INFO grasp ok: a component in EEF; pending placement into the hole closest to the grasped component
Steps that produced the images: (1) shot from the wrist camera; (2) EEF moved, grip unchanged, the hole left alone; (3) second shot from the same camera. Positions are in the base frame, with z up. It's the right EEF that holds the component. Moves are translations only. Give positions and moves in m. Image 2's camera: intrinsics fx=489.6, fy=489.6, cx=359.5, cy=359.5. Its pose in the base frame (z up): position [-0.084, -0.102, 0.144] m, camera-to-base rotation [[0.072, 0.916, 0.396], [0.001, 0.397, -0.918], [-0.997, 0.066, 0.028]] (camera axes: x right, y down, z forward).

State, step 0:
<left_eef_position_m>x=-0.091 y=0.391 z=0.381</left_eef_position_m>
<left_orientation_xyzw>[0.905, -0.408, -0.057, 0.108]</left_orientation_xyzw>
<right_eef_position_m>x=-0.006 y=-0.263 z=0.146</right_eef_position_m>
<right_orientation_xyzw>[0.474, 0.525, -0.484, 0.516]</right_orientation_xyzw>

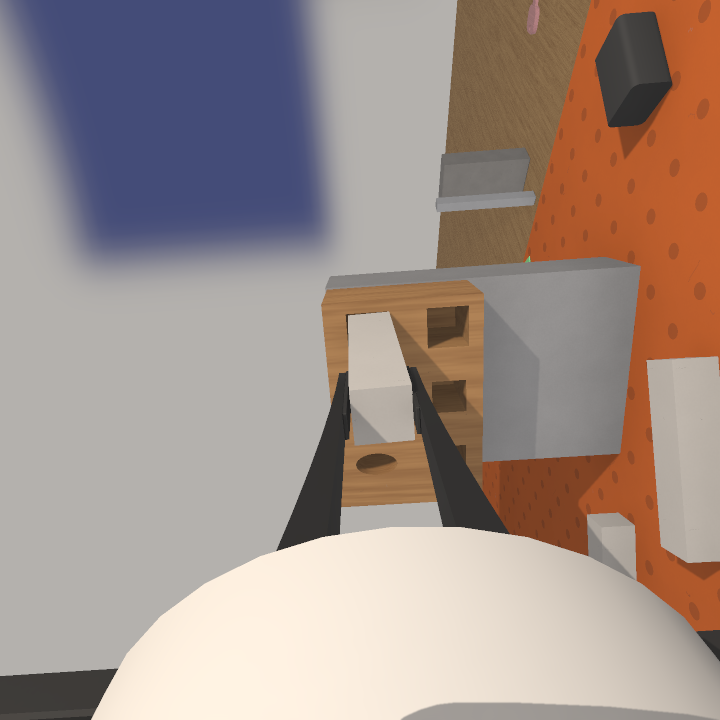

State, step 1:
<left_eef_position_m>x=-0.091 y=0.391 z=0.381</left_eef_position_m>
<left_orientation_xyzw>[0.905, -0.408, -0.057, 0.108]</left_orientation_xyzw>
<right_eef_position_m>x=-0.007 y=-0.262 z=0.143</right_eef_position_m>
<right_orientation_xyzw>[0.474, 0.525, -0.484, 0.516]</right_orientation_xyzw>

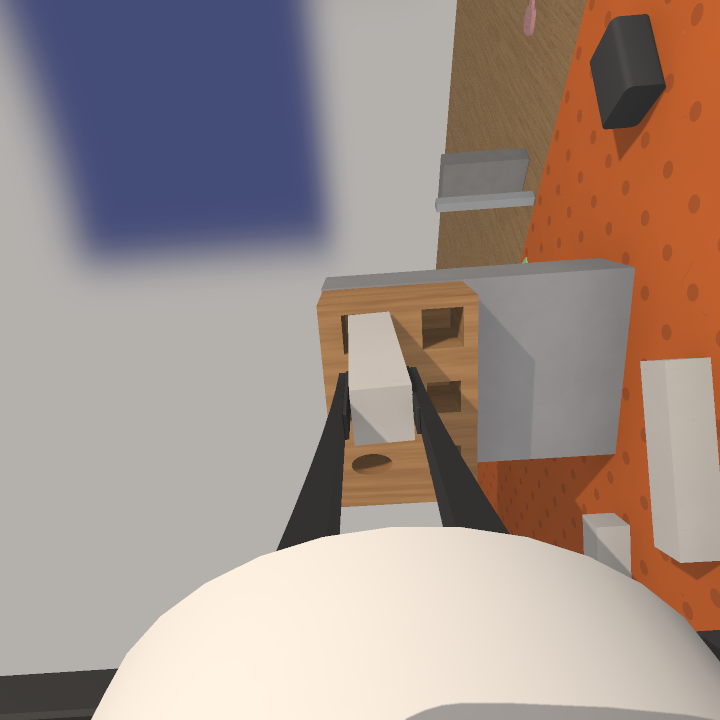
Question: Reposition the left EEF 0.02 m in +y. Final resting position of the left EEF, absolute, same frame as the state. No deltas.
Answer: x=-0.091 y=0.411 z=0.381
